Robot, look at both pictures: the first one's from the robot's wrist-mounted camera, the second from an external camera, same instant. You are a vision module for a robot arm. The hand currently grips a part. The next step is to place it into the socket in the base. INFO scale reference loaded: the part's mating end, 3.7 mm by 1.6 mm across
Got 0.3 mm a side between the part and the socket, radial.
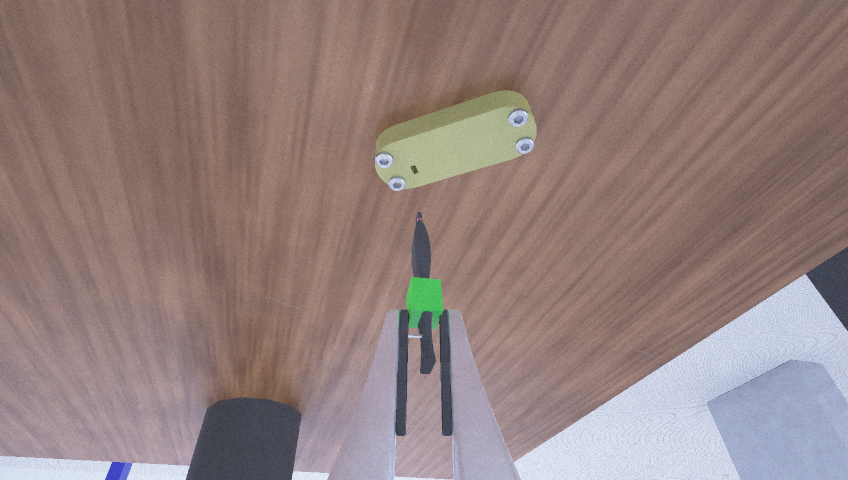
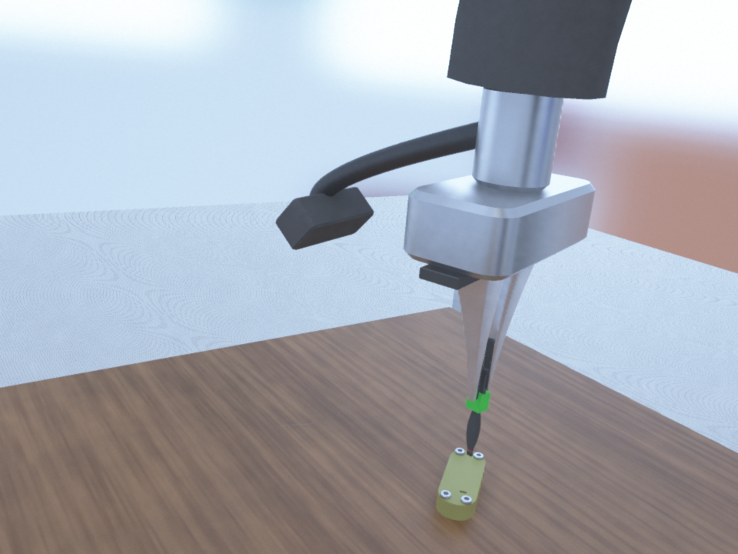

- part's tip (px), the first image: [418, 215]
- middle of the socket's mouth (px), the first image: [414, 169]
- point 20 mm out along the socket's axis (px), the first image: [415, 205]
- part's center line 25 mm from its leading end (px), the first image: [421, 271]
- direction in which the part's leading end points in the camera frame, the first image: [-0.05, -0.74, 0.67]
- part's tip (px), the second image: [469, 455]
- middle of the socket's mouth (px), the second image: [463, 492]
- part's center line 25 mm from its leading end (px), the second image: [475, 417]
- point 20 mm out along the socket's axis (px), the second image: [467, 463]
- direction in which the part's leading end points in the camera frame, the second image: [-0.09, 0.95, 0.28]
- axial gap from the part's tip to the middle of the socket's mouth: 25.5 mm
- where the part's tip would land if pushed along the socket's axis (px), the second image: [463, 491]
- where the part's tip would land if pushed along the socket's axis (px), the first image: [417, 169]
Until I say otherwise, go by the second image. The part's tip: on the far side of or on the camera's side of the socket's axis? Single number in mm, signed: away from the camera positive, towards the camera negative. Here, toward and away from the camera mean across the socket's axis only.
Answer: 1.1
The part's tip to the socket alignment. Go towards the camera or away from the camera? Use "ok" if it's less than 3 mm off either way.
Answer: ok
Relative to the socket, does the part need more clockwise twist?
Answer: No.
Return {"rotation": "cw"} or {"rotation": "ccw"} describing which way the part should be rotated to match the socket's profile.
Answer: {"rotation": "ccw"}
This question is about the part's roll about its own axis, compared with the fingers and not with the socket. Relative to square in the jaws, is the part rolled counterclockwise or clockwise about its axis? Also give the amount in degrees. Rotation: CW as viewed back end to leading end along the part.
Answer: Unclear from this view: somewhere between 34 degrees clockwise and 3 degrees clockwise. I'd look again from closer, or from another side.
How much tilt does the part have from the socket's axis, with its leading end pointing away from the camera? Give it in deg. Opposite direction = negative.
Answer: -2
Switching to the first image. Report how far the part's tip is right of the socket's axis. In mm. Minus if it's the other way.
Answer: 1.1
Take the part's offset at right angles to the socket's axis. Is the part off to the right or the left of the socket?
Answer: It's off to the right.
